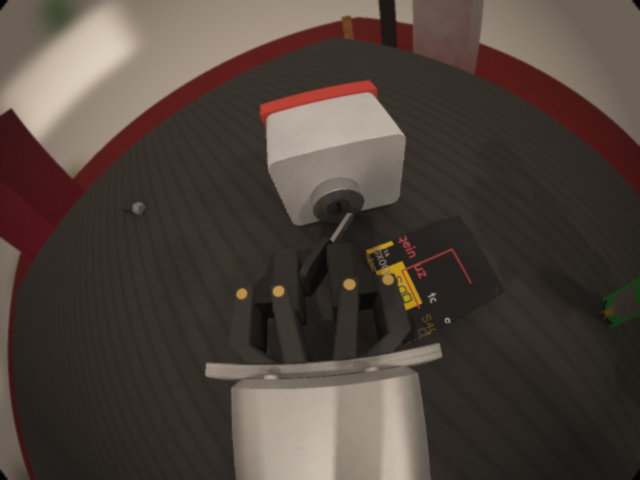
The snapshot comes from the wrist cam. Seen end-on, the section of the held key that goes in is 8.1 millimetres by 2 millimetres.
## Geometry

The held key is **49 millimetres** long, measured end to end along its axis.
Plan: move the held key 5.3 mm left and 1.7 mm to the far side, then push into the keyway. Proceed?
Not yet. Swing the held key's back end 38 degrees right and 15 degrees to the far side, pivoting on its tip. Turn it 5 degrees counterclockwise, as seen from its back end. Then make that move, and slide it straight in.
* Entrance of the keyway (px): (339, 207)
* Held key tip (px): (351, 215)
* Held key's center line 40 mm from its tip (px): (313, 274)
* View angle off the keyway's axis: 52 degrees
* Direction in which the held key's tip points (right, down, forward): [0.50, -0.72, 0.48]
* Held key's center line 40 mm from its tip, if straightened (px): (372, 284)
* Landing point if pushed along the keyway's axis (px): (347, 202)
